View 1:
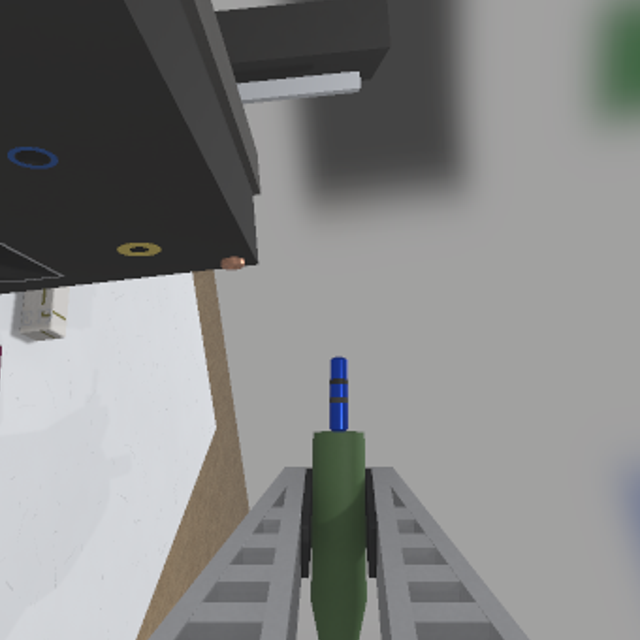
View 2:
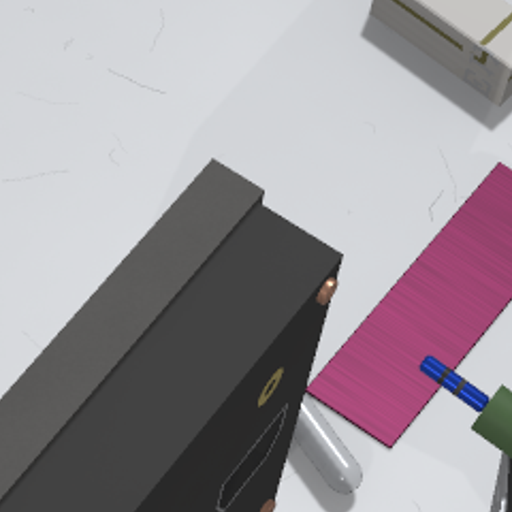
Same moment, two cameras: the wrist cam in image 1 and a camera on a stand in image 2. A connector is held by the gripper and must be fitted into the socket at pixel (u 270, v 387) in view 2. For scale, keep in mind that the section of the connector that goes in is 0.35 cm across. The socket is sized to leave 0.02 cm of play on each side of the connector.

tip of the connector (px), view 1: (338, 357)
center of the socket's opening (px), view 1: (139, 249)
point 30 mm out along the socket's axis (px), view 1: (141, 393)
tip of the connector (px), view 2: (423, 360)
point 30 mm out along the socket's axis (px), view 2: (399, 469)
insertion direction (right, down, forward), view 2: [-0.83, -0.51, 0.24]
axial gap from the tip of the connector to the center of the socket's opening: 28.0 mm
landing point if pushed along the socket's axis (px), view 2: (294, 280)
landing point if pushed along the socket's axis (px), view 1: (323, 226)
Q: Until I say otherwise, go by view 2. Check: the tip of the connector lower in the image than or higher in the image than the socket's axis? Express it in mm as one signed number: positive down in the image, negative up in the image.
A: -19.5
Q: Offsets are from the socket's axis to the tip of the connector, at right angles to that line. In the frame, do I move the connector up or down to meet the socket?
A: down
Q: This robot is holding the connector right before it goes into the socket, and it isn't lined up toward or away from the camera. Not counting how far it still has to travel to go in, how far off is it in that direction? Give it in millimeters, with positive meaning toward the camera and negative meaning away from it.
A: +34.4 mm
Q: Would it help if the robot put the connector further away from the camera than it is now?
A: Yes
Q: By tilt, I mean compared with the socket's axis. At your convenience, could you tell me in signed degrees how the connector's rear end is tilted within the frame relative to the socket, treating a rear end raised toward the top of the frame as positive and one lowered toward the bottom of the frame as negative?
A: -4°
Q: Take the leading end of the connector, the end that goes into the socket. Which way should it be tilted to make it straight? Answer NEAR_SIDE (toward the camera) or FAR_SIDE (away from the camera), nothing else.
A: FAR_SIDE
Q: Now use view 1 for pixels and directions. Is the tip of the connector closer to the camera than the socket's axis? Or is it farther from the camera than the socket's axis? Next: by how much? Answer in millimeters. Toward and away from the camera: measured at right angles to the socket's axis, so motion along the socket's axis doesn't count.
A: 8.3 mm closer
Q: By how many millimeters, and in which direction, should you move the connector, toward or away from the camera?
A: 8.3 mm away from the camera
